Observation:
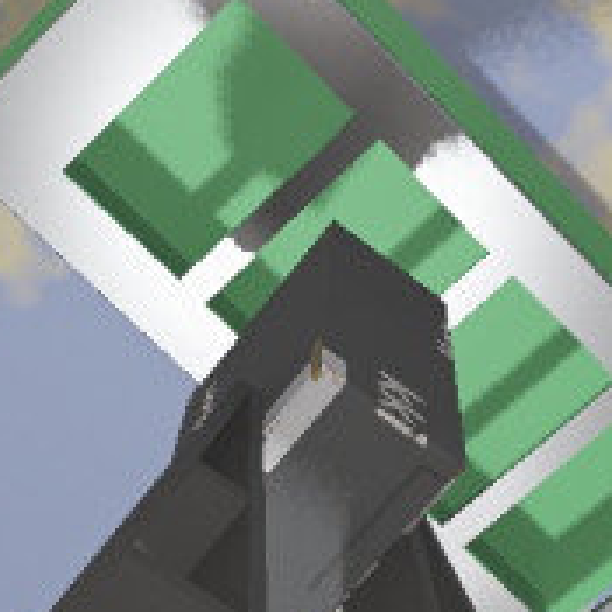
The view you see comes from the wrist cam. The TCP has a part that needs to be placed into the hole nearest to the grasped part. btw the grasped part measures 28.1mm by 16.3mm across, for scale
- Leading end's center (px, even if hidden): [315, 347]
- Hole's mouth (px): [345, 278]
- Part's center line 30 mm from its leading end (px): [303, 475]
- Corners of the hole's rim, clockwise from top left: [202, 304], [379, 138], [491, 252], [314, 409]
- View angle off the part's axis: 24 degrees
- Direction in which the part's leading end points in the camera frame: [0.04, -0.34, 0.94]
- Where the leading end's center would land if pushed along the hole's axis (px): [319, 256]

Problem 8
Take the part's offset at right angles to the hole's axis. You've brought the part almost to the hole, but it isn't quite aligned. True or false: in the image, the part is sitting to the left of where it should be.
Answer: True

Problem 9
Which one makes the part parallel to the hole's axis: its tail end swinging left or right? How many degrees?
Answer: Right, 1 degree

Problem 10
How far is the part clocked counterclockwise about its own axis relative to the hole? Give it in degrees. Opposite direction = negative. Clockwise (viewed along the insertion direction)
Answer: 9

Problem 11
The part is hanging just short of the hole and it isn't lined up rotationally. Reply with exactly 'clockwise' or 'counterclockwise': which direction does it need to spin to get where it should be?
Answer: clockwise

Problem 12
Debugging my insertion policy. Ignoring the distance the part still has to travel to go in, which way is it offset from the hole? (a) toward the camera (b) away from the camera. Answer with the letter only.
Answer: a

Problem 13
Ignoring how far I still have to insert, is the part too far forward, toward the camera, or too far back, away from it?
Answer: It's too far forward.
